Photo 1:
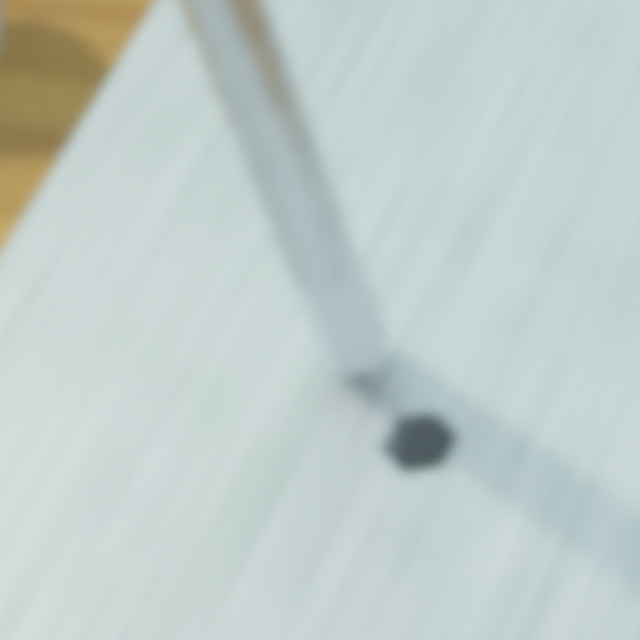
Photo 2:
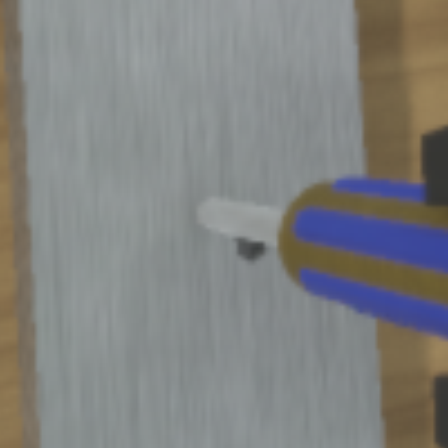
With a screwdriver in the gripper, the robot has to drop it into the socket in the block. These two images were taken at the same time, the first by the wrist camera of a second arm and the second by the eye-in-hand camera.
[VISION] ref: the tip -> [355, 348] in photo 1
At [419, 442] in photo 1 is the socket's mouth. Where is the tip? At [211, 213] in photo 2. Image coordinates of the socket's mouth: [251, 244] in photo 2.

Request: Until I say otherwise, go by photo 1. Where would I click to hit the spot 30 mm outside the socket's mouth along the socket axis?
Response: [363, 123]
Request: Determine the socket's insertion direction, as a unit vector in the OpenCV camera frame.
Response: [0.02, 0.64, 0.77]
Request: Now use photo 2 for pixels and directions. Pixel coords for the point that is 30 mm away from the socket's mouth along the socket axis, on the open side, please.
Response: [328, 235]
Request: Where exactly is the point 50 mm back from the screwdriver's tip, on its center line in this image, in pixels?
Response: [328, 238]
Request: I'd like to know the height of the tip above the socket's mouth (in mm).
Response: 1.3 mm
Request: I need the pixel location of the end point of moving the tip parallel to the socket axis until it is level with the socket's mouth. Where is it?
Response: [208, 214]
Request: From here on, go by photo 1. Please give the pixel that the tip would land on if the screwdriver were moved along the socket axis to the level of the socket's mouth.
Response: [358, 361]
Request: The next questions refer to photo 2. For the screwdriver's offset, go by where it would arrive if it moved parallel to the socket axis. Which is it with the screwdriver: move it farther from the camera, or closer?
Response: Move it farther from the camera, 5.6 mm.
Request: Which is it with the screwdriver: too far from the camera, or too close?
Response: Too close to the camera, 5.6 mm.
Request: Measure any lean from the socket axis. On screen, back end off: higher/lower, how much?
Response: Lower, 6°
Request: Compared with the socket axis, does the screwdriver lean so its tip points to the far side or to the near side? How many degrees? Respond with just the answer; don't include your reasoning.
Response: Far side, 3°
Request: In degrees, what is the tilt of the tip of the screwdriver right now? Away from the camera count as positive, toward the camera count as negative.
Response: +3°
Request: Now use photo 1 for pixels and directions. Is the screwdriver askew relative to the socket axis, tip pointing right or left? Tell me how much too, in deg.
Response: Right, 5°
